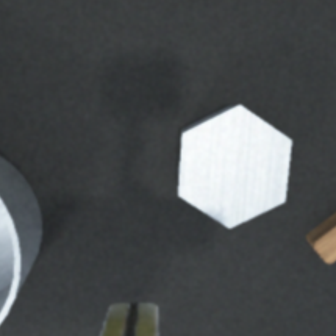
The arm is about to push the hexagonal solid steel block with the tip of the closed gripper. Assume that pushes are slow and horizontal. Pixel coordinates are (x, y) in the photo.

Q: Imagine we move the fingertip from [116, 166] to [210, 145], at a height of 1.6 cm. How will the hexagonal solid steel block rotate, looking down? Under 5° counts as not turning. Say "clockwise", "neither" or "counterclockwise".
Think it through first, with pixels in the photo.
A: In the photo, it goes mostly right.
The center of mass is at [230, 163].
The push's line passes above the center of mass.
Pushing right, above the center of mass, turns it clockwise.
Answer: clockwise
